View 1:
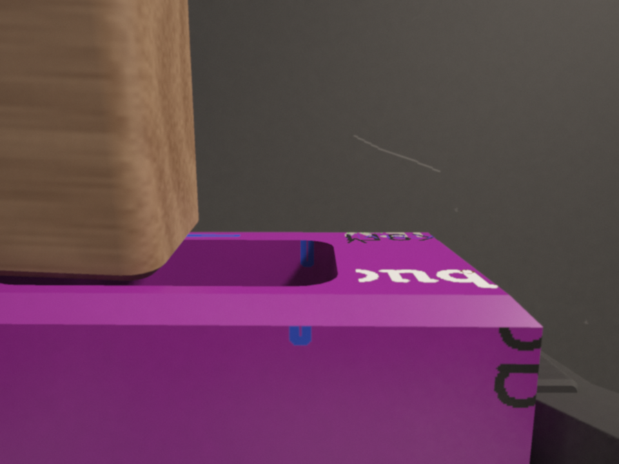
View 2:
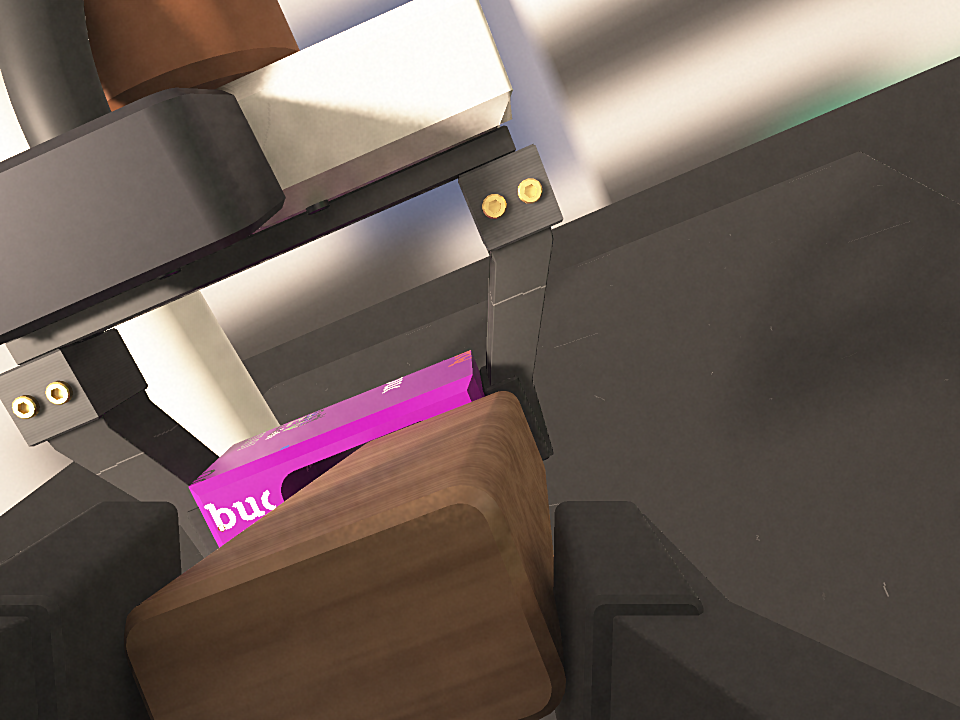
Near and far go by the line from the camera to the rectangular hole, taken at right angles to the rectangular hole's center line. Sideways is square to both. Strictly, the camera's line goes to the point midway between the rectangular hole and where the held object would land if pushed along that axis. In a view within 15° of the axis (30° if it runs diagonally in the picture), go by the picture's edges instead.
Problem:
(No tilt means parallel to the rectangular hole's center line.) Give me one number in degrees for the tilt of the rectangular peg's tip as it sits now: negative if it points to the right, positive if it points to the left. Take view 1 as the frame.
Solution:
-2°

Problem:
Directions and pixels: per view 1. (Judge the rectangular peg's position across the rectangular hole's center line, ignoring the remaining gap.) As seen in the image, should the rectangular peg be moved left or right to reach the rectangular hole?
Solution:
Right

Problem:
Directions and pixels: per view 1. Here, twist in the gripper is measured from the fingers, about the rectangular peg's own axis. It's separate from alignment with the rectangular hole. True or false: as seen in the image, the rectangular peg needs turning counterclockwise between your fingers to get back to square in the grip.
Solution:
False

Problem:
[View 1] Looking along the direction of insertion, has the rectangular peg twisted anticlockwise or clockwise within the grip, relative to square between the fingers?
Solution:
anticlockwise

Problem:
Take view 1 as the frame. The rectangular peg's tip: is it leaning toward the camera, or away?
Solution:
away

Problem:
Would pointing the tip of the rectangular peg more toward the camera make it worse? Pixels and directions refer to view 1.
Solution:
No

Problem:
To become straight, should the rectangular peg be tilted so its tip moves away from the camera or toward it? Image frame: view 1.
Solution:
It should be tilted so its tip moves toward the camera.
